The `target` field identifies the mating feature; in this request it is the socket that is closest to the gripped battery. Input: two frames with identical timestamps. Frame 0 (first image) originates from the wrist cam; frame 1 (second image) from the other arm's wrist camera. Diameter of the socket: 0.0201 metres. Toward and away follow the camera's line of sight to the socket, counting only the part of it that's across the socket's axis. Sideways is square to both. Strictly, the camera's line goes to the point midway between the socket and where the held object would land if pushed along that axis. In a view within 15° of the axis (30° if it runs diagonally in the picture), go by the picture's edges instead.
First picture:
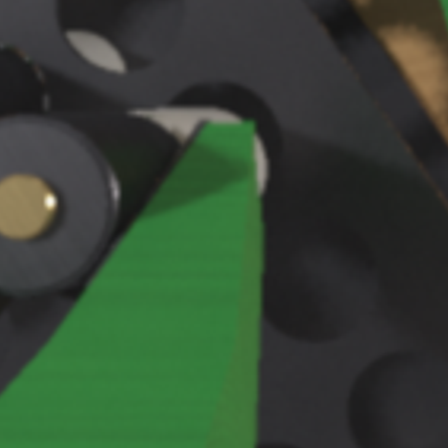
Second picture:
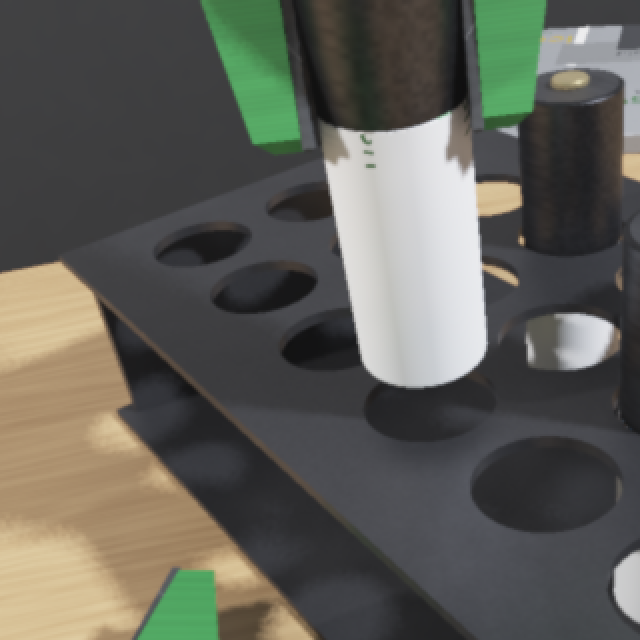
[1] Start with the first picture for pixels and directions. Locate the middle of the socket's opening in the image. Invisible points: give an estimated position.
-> (217, 144)
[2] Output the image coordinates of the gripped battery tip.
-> (205, 170)
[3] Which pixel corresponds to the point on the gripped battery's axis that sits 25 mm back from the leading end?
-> (152, 180)
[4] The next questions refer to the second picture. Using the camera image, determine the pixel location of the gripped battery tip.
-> (424, 348)
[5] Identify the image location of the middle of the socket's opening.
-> (430, 401)
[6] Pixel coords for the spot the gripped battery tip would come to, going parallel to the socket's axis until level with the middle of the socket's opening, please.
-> (429, 390)
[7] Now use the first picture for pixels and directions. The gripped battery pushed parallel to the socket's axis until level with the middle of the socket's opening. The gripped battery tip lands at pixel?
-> (218, 162)
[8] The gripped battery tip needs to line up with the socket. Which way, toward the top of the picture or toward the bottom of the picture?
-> Up
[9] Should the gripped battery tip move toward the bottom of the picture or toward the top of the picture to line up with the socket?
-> Up
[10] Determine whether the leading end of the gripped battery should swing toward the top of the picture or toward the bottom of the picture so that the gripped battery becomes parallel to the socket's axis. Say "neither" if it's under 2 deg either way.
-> Up
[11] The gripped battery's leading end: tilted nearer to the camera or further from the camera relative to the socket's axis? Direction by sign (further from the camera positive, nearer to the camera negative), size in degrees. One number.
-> 3
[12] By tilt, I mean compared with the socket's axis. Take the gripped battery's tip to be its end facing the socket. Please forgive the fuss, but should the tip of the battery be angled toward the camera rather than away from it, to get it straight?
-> Yes
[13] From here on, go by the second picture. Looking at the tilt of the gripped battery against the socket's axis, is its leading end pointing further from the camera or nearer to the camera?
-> Further
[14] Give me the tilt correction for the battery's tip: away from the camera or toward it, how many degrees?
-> Toward the camera, 6°
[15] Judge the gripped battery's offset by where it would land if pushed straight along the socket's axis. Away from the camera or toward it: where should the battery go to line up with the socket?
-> Toward it
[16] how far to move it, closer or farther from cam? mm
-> closer, 2.8 mm
